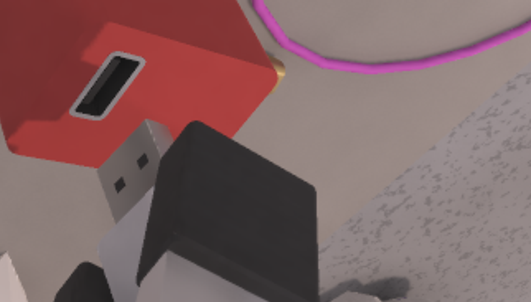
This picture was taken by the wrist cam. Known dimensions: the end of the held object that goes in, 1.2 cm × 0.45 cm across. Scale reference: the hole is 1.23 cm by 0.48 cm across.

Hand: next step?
Twist the held object 7° counterclockwise, as seen from its back end. Move the held object 1.6 mm to the near side. Then guide it straight in.
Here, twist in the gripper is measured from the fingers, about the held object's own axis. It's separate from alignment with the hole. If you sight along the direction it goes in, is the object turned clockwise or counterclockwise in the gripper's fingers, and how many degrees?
Clockwise, 8 degrees
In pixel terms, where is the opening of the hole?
(107, 86)
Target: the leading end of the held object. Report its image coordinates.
(131, 147)
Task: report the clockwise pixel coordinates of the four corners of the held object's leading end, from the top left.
(145, 117), (168, 125), (118, 177), (95, 170)
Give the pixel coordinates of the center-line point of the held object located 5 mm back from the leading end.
(141, 172)
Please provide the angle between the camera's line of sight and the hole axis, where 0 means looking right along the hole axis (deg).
48°
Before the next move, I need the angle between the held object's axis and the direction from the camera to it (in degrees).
51°
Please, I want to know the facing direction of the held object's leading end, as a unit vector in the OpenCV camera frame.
[-0.40, -0.69, 0.61]
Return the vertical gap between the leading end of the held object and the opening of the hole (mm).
11.7 mm
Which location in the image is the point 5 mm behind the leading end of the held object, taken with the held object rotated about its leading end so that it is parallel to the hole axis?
(141, 172)
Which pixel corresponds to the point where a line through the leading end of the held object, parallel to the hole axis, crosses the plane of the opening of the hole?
(109, 93)
